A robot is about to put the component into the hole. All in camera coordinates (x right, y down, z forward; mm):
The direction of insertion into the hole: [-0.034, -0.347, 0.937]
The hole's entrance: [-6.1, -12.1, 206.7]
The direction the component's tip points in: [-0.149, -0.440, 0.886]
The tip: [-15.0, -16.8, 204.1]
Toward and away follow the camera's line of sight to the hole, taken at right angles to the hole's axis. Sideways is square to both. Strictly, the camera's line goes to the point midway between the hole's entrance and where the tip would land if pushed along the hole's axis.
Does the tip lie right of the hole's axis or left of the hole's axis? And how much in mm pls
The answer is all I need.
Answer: Left, 9.3 mm
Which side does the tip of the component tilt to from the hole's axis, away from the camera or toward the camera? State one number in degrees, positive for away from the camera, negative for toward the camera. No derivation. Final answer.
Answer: -6
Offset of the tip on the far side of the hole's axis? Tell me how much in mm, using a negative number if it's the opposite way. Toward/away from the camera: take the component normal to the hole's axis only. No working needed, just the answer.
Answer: -4.7
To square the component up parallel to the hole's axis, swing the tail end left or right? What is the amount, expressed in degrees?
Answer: Left, 7 degrees
